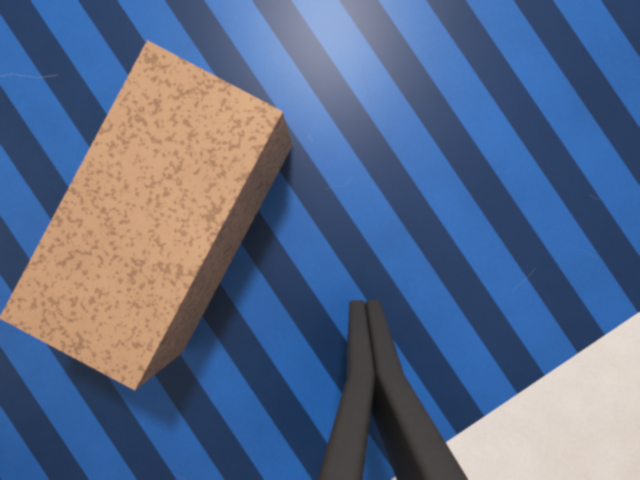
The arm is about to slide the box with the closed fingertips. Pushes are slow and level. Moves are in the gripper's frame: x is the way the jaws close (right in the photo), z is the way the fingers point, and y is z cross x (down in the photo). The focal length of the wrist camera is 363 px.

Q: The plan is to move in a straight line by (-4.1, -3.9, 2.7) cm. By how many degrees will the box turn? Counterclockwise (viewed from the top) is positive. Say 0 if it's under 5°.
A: 26

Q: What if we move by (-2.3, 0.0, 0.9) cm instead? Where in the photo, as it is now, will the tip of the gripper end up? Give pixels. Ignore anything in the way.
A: (285, 300)

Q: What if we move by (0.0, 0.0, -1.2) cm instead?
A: (368, 359)

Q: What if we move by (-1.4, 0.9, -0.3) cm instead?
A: (315, 354)
